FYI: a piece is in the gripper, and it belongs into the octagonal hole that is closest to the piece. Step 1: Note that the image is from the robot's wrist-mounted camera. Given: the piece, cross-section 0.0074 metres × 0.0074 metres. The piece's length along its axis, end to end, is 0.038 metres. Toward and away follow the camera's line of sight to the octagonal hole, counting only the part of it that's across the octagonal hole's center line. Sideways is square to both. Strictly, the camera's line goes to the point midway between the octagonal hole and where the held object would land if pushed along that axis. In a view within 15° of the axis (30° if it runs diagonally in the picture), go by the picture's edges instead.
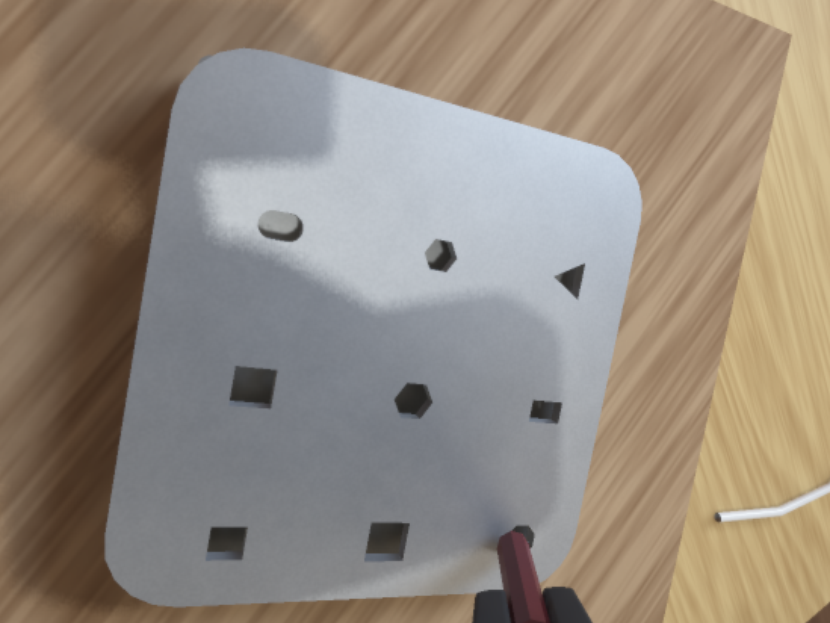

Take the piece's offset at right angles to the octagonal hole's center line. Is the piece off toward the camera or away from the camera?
toward the camera

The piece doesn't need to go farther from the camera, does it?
Yes, it does.

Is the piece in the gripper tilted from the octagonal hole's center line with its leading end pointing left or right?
Right

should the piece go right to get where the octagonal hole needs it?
yes

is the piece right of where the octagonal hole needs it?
no

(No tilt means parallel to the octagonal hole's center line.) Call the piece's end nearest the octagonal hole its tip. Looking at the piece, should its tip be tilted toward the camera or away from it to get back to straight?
toward

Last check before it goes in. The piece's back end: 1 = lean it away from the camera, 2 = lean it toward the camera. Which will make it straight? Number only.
1

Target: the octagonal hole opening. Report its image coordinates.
(519, 540)

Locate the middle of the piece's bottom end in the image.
(512, 546)

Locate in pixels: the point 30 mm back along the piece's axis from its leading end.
(527, 616)

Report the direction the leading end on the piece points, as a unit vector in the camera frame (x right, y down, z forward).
[-0.02, -0.05, 1.00]

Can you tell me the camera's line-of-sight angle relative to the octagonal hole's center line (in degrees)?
40°

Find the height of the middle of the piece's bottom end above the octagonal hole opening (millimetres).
2.9 mm

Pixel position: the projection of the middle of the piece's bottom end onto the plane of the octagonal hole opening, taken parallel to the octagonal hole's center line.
(507, 540)

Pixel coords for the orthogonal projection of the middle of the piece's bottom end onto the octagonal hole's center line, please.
(525, 546)
